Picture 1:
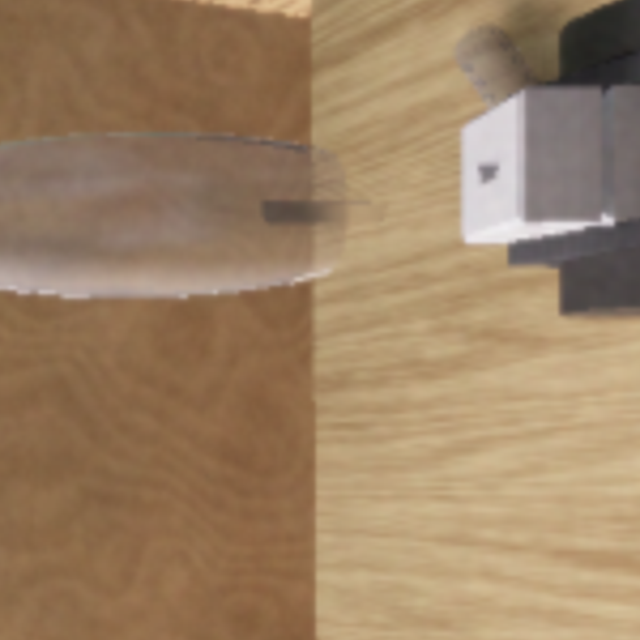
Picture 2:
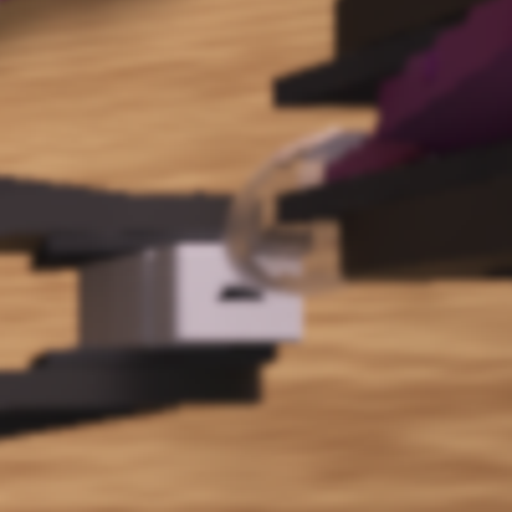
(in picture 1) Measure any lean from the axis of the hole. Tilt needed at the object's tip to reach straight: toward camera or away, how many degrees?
Toward, 16.9°

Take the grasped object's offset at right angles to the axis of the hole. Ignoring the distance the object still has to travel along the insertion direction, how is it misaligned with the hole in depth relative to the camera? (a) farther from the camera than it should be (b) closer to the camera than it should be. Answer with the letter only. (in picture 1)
b

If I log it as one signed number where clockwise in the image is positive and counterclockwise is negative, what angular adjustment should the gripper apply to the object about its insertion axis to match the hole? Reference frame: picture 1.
-10.4°

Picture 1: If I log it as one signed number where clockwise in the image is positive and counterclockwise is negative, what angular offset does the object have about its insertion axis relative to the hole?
10.4°

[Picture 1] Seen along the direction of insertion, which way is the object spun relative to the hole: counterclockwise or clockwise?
It's spun clockwise.

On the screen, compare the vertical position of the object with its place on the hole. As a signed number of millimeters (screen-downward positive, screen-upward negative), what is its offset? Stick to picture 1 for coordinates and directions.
+2.8 mm

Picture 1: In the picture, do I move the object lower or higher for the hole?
Move it higher in the picture.
